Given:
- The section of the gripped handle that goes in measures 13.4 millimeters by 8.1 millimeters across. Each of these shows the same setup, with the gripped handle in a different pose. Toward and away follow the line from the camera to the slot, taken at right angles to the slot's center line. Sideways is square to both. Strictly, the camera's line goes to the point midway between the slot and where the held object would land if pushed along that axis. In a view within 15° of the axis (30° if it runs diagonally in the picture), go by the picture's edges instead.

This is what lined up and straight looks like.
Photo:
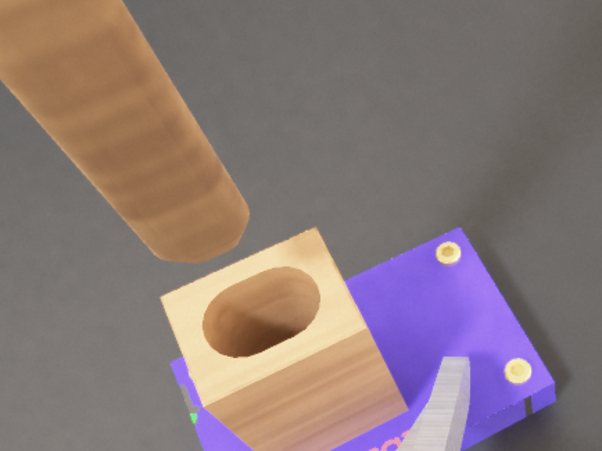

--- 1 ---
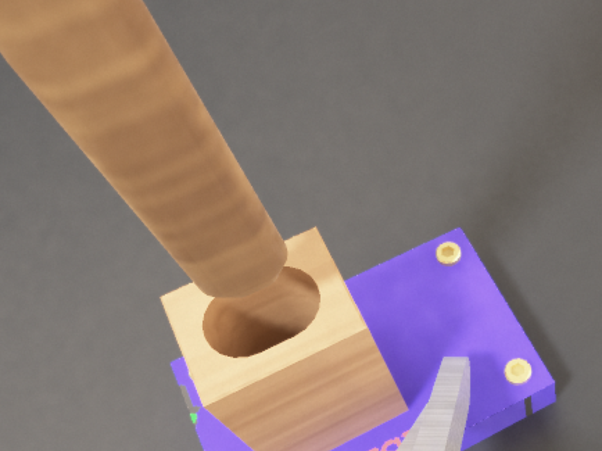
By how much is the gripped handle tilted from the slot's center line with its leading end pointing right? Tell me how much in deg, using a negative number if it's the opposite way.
0.0
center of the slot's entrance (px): (261, 310)
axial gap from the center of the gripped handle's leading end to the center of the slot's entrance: 10.3 mm

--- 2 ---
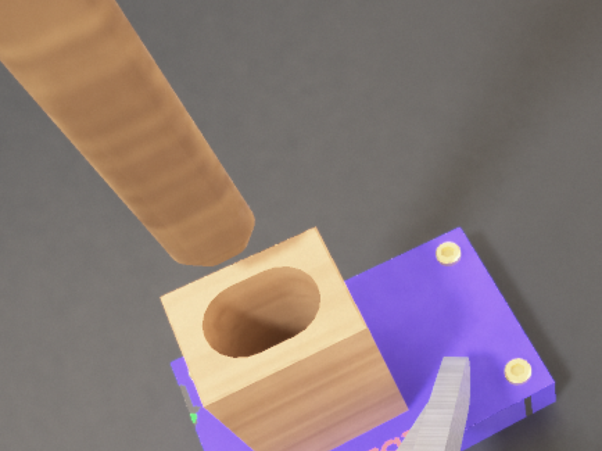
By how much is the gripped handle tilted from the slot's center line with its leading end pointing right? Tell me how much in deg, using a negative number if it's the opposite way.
0.8
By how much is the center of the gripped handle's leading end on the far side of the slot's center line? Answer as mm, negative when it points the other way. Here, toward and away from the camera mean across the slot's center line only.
8.7
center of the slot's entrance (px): (261, 310)
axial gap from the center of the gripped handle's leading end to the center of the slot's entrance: 7.1 mm

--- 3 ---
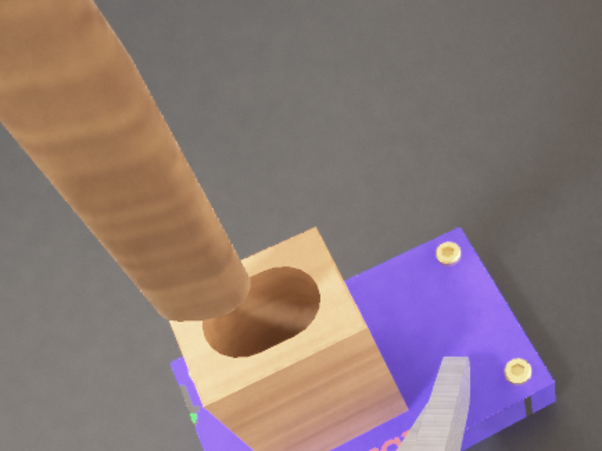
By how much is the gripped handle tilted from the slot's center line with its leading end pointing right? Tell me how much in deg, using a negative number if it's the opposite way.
-3.4
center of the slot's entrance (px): (261, 310)
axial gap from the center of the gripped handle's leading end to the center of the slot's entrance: 8.1 mm

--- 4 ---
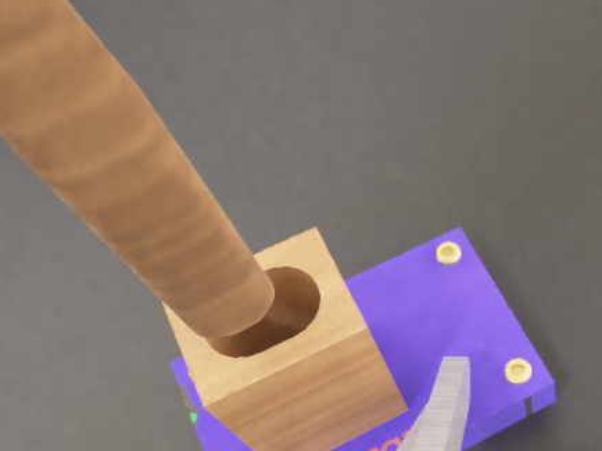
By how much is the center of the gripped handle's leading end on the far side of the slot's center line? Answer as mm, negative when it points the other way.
-0.3
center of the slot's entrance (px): (261, 310)
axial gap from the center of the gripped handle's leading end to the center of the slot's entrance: 2.5 mm
